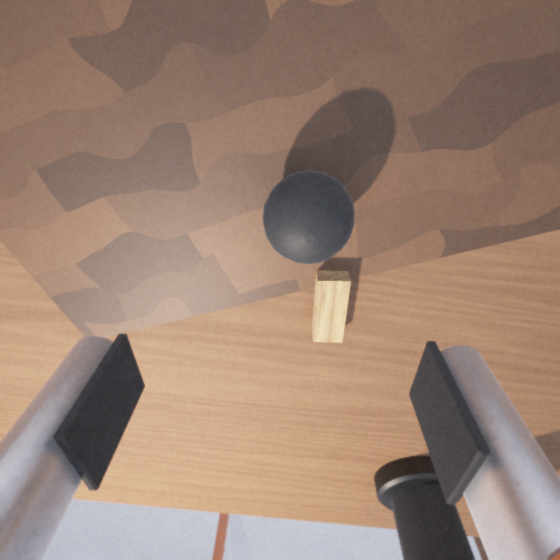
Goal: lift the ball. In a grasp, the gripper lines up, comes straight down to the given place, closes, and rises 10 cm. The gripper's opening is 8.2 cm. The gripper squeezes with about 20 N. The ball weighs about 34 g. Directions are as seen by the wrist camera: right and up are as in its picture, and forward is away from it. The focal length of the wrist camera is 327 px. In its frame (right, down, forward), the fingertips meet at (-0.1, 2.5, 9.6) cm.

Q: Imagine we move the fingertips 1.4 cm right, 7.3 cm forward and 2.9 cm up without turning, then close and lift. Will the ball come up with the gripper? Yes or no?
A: No

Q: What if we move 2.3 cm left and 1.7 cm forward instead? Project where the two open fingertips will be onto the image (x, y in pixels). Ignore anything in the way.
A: (93, 348) and (329, 355)

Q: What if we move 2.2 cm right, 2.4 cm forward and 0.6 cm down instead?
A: (224, 360) and (448, 366)

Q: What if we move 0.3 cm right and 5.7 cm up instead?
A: (146, 170) and (426, 172)

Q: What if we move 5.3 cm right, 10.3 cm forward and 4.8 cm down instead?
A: (297, 397) and (433, 401)
